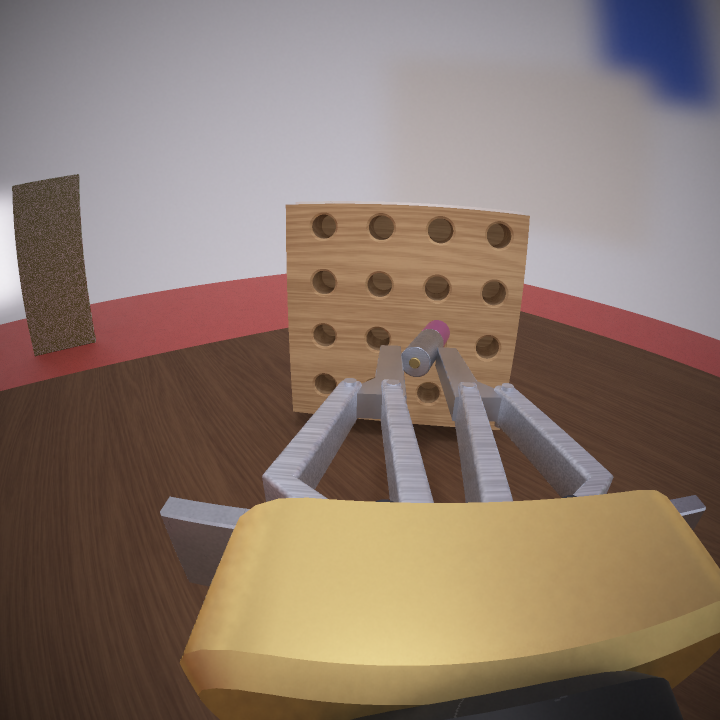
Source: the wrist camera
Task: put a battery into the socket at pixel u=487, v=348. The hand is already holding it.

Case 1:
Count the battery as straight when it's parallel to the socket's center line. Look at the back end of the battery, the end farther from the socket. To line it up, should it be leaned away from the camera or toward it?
Away
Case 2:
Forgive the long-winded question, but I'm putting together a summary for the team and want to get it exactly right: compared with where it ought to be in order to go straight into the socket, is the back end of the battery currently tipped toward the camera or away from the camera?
Toward
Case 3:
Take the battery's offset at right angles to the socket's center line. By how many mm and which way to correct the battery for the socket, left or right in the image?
26.3 mm right
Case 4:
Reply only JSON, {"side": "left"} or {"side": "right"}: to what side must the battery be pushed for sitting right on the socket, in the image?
{"side": "right"}
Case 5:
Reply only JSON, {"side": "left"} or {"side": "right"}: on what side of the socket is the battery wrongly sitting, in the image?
{"side": "left"}
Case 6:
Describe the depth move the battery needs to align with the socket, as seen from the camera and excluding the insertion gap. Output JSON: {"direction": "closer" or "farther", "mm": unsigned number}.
{"direction": "farther", "mm": 24.7}
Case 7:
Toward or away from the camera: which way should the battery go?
Away from the camera
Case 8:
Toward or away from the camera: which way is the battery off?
Toward the camera
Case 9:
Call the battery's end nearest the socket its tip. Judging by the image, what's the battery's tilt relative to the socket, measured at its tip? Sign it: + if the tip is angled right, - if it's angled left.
12°
